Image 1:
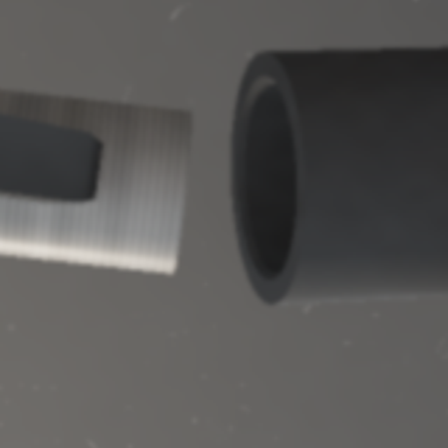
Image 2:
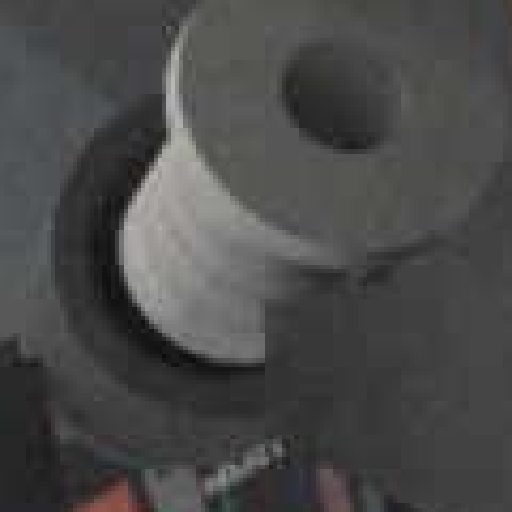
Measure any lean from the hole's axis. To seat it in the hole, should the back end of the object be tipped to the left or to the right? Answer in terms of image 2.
left
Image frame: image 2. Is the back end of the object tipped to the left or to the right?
right
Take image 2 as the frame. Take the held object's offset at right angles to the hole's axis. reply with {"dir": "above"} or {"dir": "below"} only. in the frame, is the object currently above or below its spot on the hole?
{"dir": "below"}
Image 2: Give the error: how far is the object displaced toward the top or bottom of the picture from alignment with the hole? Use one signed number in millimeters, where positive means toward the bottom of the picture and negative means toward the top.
+2 mm
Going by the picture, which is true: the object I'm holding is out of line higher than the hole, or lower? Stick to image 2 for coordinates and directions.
lower
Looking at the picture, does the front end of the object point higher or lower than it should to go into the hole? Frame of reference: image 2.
lower
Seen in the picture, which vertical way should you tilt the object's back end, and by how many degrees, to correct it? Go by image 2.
Down, 13°
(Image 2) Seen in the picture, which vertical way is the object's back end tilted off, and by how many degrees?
Up, 13°
